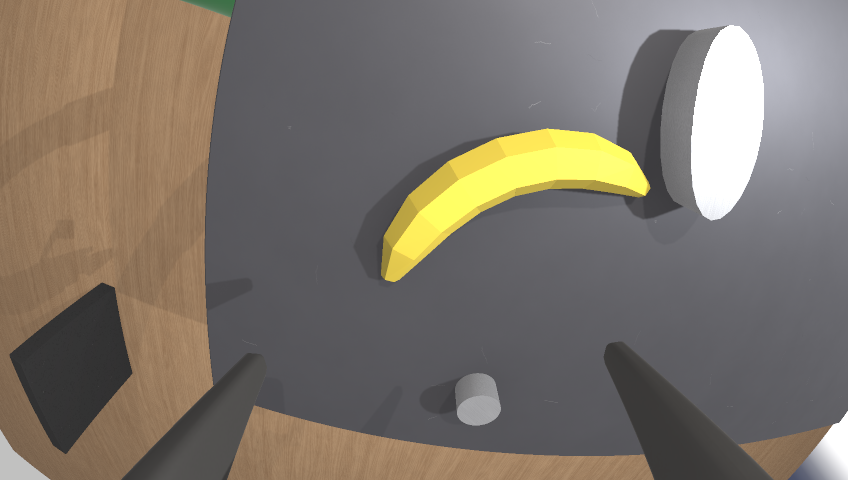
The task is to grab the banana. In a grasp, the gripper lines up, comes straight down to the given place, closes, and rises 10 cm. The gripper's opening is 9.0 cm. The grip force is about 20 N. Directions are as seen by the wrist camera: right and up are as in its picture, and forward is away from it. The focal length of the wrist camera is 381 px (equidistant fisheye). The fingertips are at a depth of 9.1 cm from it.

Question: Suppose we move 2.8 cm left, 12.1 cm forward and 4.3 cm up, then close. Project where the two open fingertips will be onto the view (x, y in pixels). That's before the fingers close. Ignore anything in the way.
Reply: (302, 221) and (459, 215)

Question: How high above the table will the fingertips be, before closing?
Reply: 0.9 cm

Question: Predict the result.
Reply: A finger hits the banana on the way in.

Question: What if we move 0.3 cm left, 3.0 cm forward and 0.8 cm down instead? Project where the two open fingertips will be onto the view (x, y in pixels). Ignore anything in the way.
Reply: (293, 358) and (557, 351)

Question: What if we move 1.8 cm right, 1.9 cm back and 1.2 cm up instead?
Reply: (306, 340) and (706, 313)
